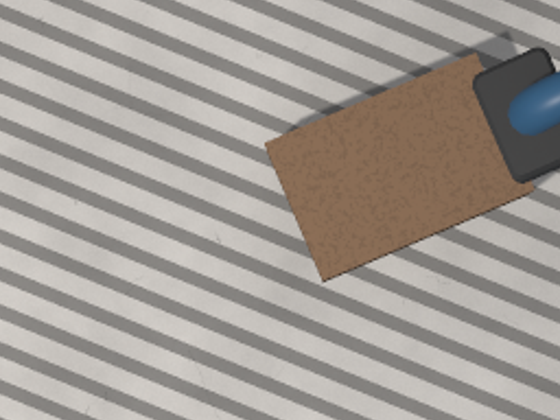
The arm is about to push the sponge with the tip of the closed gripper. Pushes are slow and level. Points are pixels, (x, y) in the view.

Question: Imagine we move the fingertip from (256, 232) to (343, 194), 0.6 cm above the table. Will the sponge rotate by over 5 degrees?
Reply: No
